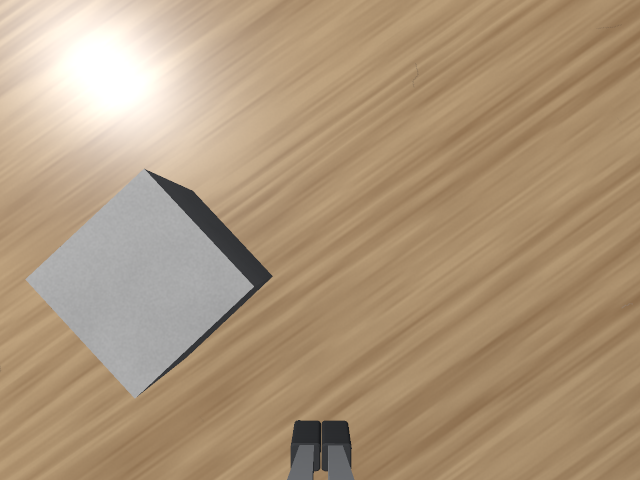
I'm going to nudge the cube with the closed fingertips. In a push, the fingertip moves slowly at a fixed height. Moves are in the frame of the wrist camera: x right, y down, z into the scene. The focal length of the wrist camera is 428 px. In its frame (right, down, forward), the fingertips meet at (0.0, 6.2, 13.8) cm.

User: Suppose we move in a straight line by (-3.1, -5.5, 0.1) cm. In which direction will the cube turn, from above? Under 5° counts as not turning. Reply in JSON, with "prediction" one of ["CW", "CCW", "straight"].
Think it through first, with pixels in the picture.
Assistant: The push goes from (321, 432) to (224, 262).
In the picture, it goes mostly up.
The center of mass is at (168, 277). Projected to the push's height, it's at (176, 276).
The push's line passes right of the center of mass.
Pushing up, right of the center of mass, turns it counterclockwise.
Answer: {"prediction": "CCW"}

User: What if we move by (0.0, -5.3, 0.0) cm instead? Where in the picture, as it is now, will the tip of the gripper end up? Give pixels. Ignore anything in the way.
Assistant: (321, 267)

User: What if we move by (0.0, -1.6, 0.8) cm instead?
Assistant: (321, 374)

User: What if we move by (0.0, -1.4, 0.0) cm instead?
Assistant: (321, 388)

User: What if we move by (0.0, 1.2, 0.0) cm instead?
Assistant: (321, 470)

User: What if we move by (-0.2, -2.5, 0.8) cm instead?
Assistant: (314, 348)
